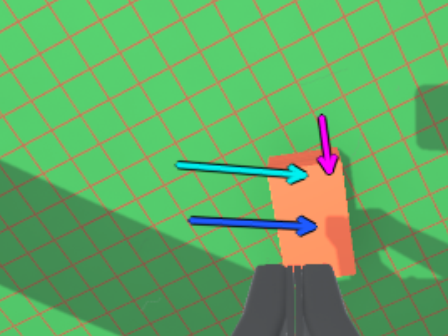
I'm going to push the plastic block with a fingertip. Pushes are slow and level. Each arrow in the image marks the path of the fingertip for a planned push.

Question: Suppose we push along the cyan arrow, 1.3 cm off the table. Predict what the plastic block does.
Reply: It slides, and turns clockwise by about 35° (seen from above).
